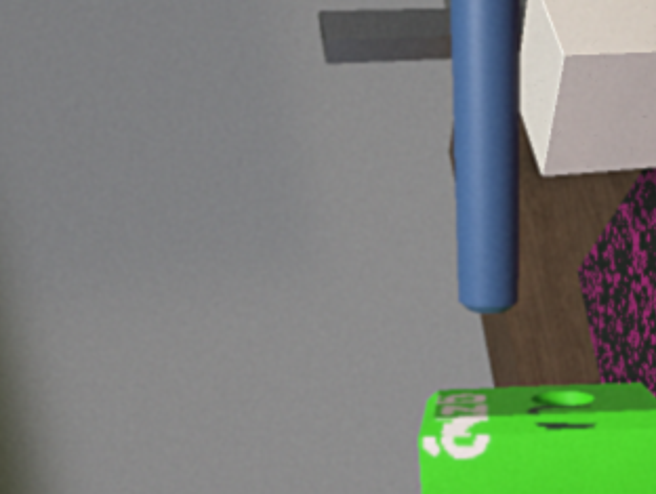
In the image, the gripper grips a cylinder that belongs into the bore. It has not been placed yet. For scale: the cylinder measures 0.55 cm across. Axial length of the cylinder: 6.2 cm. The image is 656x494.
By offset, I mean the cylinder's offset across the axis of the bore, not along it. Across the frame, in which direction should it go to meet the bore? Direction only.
right

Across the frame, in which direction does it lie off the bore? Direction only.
left

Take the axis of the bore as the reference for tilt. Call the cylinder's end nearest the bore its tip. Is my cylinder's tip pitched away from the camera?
Yes.

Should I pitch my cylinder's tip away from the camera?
No.

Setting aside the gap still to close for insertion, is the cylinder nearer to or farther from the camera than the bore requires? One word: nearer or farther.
nearer

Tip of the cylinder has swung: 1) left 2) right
1

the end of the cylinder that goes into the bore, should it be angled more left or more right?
right

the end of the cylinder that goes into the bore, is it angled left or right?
left
